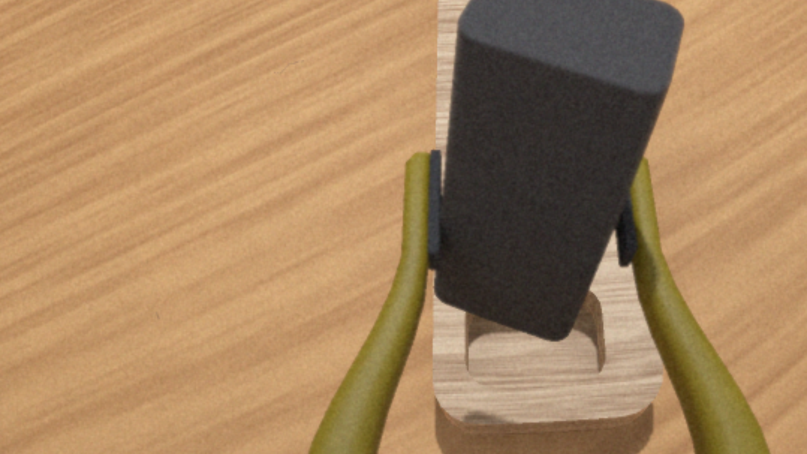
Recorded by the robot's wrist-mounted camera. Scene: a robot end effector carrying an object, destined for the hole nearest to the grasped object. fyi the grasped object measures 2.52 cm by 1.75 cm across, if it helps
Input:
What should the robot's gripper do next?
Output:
Tilt the object's rear end 7° left and 9° toward the camera, pivoting on its tip. Turn it 21° counterclockwise, as seen from its rear end. Move the object 0.0048 m right and 0.0048 m away from the camera. Then slide it straight in.
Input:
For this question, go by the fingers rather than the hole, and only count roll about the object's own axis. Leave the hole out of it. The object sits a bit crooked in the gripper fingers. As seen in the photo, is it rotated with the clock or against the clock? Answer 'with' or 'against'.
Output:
with
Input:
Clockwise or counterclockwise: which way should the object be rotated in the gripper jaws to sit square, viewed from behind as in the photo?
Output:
Counterclockwise
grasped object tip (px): (512, 282)
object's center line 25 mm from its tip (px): (533, 200)
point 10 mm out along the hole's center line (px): (535, 323)
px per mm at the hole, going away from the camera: 3.9
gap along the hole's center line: 0.0479 m
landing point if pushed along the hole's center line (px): (513, 354)
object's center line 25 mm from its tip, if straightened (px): (511, 222)
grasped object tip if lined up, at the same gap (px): (540, 258)
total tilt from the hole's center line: 12°
